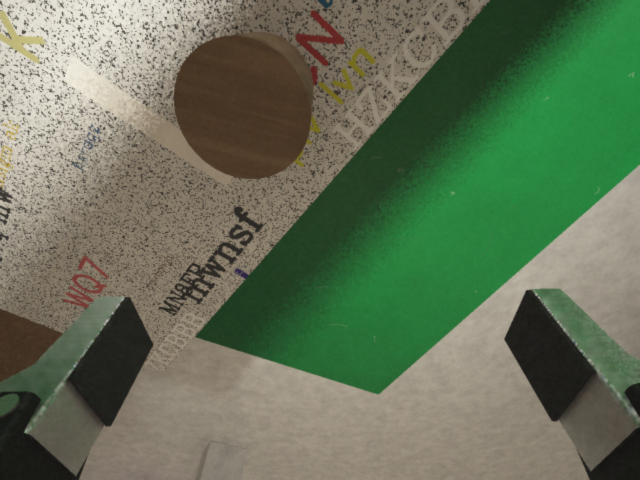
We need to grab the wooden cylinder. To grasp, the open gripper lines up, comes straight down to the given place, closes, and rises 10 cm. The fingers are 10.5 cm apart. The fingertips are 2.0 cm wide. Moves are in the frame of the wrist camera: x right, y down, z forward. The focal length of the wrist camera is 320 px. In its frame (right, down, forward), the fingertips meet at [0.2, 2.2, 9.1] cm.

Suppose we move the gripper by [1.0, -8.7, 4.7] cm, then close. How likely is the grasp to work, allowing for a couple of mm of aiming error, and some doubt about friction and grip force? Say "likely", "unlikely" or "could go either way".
unlikely
